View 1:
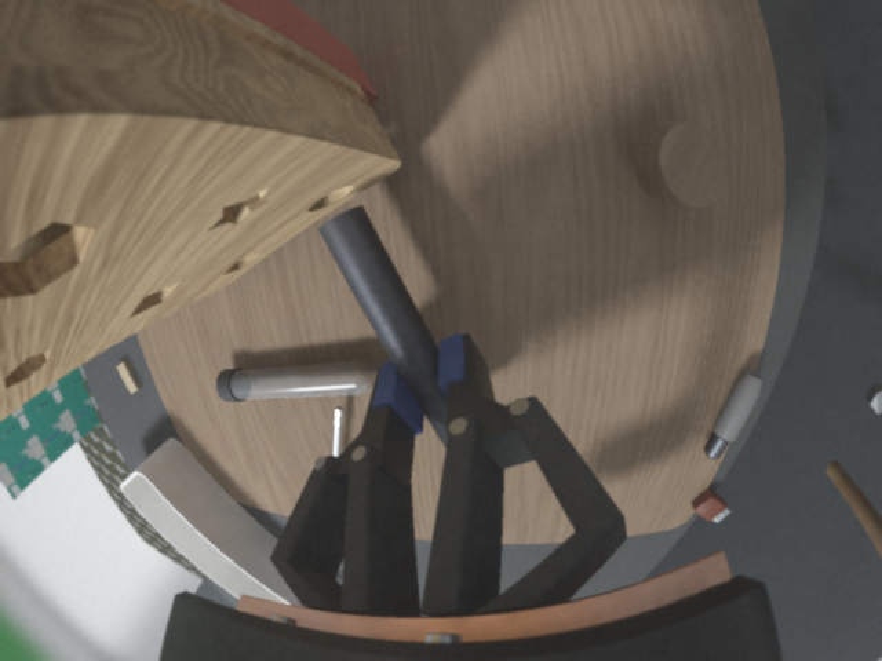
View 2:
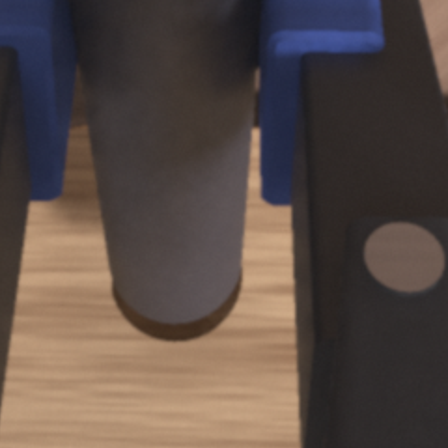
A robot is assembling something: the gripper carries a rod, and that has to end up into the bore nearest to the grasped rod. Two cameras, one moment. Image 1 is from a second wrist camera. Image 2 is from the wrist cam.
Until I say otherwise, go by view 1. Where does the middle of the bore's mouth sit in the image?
(330,199)
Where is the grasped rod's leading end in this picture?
(340,217)
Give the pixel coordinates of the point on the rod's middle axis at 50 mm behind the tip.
(417,359)
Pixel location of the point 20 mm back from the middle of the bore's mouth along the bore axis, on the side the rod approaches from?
(361,256)
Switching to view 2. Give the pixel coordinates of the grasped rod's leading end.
(175,254)
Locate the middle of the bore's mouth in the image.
(176,273)
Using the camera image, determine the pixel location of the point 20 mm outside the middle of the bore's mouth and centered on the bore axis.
(174,211)
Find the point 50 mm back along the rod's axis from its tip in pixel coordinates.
(168,57)
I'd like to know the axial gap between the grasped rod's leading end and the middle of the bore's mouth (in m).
0.0065 m
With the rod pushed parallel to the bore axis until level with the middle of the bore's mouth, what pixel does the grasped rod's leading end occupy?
(175,273)
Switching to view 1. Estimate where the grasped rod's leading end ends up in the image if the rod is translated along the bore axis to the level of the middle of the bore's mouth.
(330,199)
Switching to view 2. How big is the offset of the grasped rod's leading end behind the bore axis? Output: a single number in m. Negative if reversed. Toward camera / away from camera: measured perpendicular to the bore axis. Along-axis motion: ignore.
0.0000
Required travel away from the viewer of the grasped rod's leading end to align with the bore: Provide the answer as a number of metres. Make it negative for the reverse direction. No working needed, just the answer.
0.0000
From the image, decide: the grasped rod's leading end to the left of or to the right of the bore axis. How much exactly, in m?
0.0000 m
